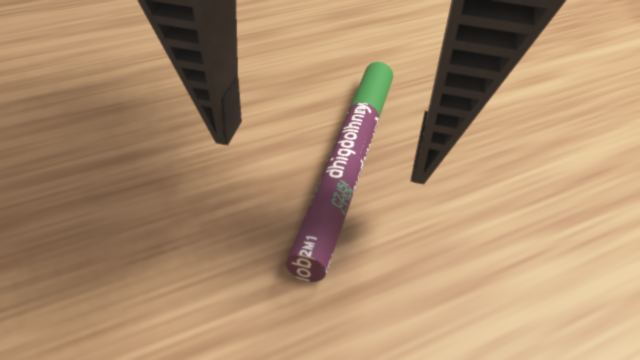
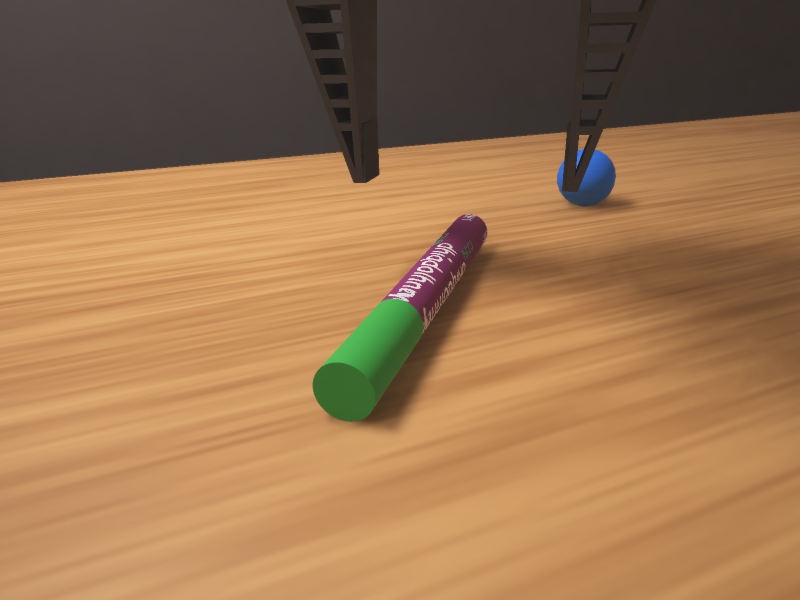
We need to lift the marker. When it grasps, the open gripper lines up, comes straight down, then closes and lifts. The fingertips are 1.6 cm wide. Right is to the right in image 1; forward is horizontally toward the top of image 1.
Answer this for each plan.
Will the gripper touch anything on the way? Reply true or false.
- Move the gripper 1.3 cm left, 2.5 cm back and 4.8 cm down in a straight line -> true
